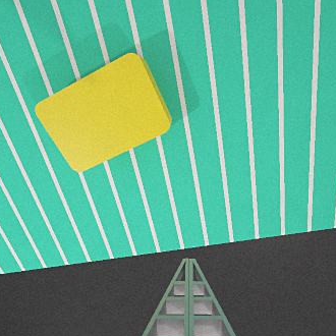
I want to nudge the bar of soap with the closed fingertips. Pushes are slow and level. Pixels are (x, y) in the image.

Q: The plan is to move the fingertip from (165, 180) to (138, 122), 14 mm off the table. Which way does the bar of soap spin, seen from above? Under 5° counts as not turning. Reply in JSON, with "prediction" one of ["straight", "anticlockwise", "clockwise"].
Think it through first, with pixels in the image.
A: In the image, it goes mostly up.
The center of mass is at (108, 116).
The push's line passes right of the center of mass.
Pushing up, right of the center of mass, turns it counterclockwise.
Answer: {"prediction": "anticlockwise"}
